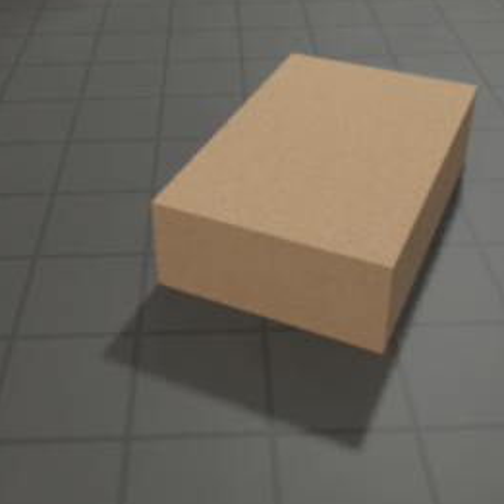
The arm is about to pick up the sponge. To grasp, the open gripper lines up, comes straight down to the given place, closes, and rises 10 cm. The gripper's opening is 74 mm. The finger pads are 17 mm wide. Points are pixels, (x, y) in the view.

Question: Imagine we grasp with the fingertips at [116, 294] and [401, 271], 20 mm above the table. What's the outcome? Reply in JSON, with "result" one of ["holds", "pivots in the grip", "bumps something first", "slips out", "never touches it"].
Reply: {"result": "bumps something first"}
